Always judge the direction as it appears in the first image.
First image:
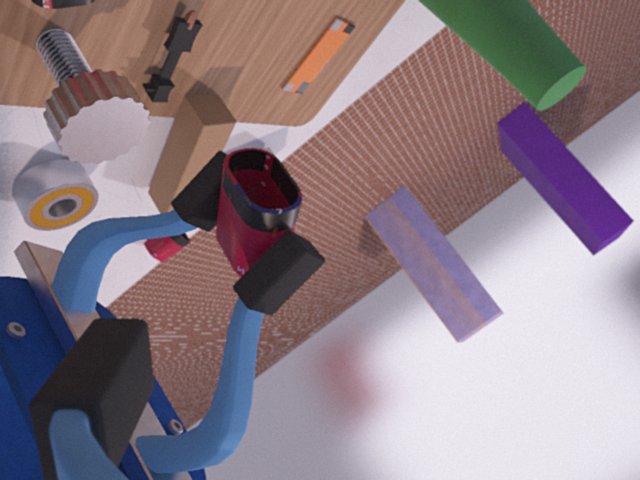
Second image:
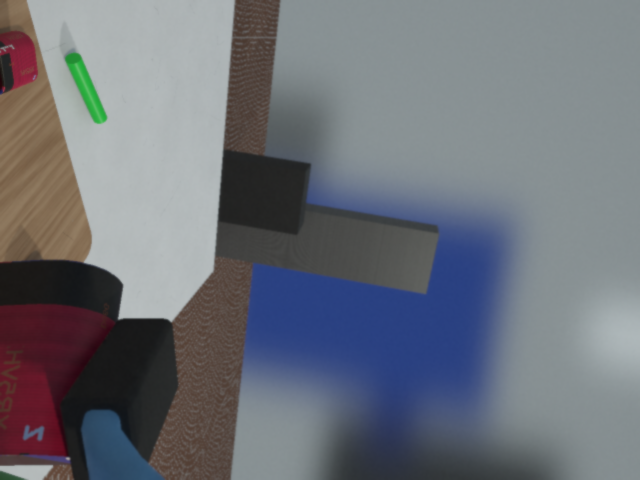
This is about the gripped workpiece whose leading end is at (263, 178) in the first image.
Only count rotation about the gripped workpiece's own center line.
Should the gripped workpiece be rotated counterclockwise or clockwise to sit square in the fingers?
Counterclockwise
